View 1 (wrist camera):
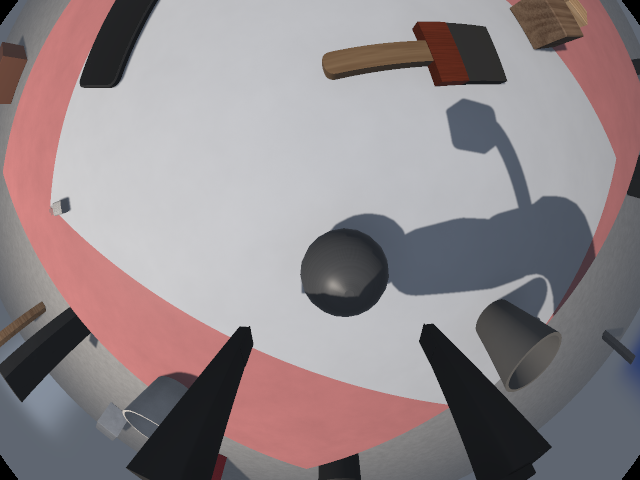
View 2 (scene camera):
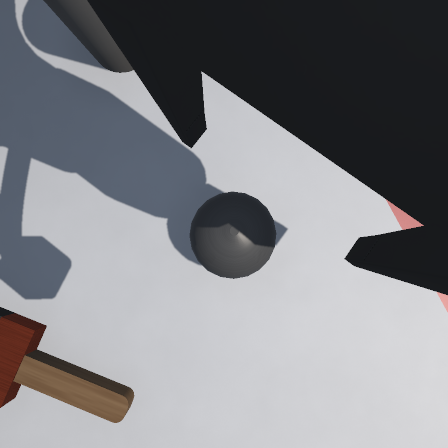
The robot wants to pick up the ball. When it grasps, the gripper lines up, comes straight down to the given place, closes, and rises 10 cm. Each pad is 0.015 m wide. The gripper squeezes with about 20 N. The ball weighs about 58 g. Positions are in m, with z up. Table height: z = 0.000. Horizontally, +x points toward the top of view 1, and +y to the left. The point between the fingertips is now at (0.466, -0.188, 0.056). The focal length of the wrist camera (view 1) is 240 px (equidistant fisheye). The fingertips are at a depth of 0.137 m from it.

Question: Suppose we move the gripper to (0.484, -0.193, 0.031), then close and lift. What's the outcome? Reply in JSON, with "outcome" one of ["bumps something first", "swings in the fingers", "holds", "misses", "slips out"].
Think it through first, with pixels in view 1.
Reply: Open fingertips: (264, 292) and (419, 291)
Their height above the table: 0.031 m
Way in: clear.
The fingers overlap it by 0.025 m from their tips.
Width at the pads: 0.054 m
Once gripped, the pads press on it about 15° from head-on.
Weight: about 58 g
Center of mass: (344, 272), 0.014 m horizontally from the middle of where it's gripped
The pads can hold that.
Answer: {"outcome": "holds"}
